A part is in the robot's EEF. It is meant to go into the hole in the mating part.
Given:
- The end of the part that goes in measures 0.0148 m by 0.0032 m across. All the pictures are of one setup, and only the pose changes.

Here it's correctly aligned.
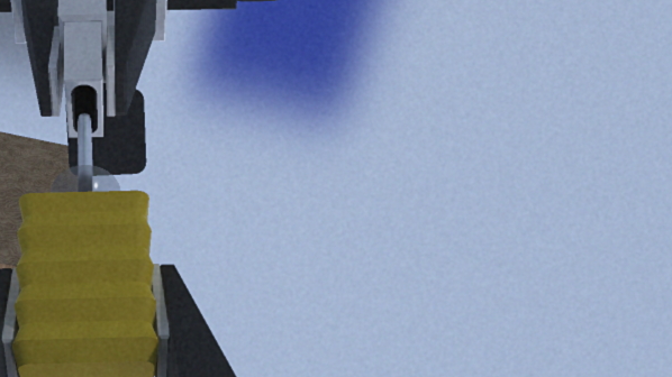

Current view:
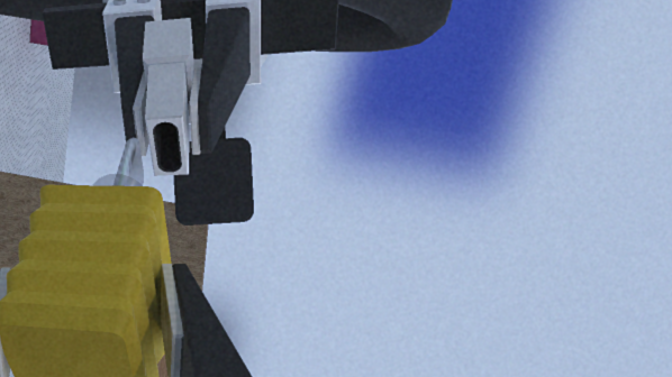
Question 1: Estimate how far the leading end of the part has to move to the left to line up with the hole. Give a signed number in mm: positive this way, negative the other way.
-7.8
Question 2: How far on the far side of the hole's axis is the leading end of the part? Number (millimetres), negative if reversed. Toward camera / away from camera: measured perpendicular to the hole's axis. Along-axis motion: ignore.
+1.3
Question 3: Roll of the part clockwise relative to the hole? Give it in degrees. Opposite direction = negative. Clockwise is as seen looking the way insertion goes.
-1
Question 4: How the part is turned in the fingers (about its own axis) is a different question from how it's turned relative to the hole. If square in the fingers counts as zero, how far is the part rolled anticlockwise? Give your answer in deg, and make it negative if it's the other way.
+8
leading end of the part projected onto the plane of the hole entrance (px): (137, 150)

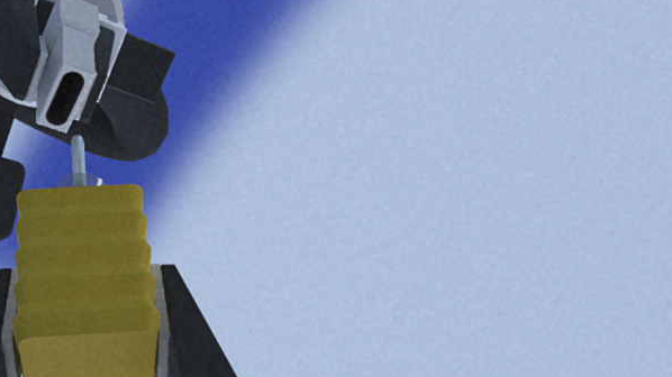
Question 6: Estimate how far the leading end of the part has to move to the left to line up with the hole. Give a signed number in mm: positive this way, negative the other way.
+3.3
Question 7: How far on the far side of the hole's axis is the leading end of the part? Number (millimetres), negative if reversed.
+2.9
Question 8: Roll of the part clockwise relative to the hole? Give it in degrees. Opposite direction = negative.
-25
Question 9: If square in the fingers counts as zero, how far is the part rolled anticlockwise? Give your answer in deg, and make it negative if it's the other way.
0
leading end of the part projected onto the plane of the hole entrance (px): (77, 108)
